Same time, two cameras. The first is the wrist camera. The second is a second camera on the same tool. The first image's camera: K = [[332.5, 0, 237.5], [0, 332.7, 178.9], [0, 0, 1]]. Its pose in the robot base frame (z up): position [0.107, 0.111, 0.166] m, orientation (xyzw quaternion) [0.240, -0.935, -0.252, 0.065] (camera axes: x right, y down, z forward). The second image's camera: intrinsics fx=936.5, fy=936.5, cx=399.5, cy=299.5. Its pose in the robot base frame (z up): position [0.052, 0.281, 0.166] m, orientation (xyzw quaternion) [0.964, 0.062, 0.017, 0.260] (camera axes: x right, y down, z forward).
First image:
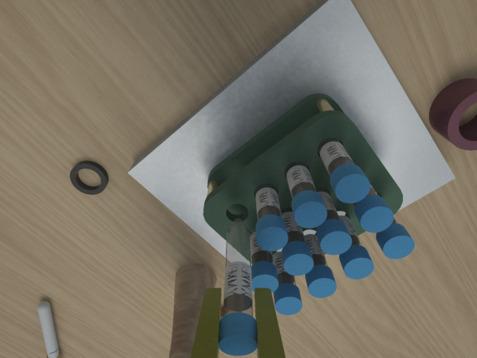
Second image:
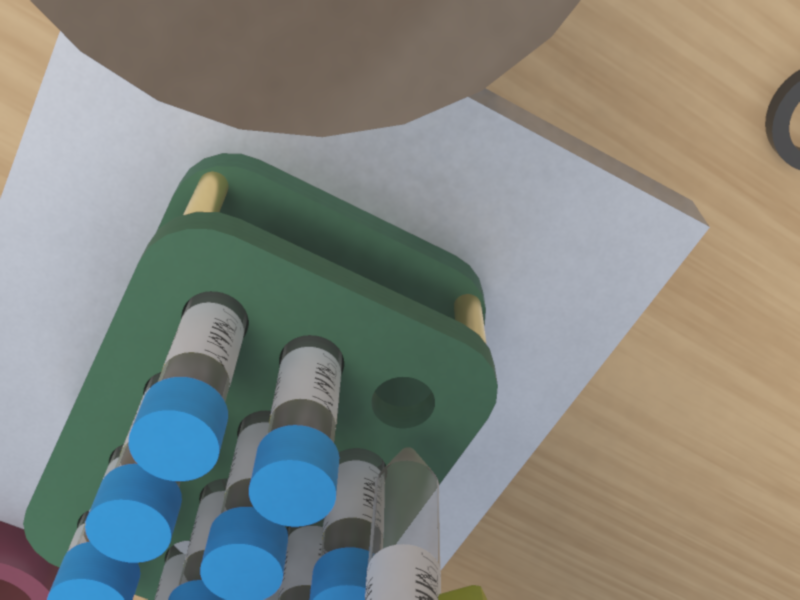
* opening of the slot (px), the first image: (237, 213)
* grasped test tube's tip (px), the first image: (238, 220)
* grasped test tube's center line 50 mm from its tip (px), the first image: (238, 330)
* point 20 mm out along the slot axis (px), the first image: (237, 242)
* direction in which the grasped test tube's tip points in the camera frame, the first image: [0.00, -0.57, 0.82]
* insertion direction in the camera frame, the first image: [0.00, -0.50, 0.86]
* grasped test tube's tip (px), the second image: (408, 453)
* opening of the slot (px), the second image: (403, 403)
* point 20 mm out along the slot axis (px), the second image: (403, 485)
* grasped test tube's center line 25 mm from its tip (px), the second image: (404, 562)
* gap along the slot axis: 9.3 mm
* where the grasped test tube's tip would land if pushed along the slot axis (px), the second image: (407, 417)
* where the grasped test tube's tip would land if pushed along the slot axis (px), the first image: (238, 207)
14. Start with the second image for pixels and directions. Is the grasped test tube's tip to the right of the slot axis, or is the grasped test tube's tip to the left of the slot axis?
right
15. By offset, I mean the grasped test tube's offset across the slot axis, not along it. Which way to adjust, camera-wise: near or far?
Near.
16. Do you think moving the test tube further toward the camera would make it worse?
No
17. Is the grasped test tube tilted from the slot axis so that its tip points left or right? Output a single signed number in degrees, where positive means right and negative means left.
2
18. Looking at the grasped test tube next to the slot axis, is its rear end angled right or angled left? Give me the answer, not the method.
left
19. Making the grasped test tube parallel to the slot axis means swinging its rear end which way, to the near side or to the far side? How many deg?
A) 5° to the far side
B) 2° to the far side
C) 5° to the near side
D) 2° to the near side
A
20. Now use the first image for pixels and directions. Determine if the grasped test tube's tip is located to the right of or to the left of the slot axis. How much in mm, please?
right, 0.4 mm
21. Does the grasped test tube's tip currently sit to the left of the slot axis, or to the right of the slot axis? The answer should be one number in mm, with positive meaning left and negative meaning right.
-0.4
